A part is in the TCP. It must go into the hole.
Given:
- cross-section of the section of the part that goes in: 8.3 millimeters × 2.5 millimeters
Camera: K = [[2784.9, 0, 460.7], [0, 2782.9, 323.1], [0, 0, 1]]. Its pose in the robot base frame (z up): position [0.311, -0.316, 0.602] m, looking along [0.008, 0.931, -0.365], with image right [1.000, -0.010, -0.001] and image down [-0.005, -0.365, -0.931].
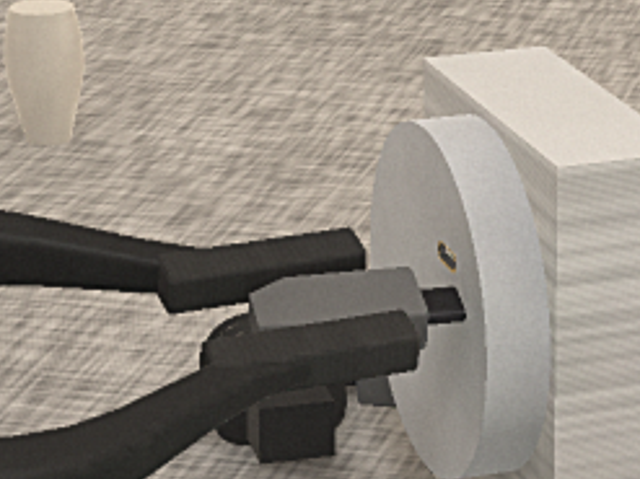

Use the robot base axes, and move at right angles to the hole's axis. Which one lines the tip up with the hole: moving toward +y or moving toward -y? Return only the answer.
+y
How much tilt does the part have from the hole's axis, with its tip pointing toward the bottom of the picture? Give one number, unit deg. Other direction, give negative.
1.8
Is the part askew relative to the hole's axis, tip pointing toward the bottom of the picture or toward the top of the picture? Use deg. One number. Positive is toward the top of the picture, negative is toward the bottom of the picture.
-1.8
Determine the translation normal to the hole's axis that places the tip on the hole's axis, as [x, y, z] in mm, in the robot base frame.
[-2.6, 7.6, 5.4]
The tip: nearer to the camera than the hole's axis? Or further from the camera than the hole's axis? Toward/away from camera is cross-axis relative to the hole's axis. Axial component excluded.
Nearer
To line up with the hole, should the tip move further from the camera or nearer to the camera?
Further
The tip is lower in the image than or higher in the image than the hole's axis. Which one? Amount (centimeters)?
Lower, 0.80 cm
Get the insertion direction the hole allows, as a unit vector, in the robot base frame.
[0.95, 0.32, 0.00]
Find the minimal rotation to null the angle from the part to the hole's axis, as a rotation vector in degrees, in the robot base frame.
[0, 0, 6]
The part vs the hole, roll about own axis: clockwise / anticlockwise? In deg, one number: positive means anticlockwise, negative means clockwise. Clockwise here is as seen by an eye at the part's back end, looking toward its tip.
-14.9
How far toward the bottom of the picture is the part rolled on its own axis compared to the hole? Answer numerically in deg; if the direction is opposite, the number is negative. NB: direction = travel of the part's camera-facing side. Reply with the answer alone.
14.9
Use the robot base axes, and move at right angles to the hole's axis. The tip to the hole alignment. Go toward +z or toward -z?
+z
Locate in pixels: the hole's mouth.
(447, 256)
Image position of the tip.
(460, 303)
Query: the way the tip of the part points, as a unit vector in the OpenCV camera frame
[0.97, -0.09, 0.22]
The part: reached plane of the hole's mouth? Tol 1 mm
Yes
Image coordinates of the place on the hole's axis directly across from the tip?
(444, 256)
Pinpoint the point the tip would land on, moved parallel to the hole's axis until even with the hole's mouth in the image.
(463, 303)
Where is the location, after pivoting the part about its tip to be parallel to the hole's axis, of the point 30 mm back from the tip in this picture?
(284, 326)
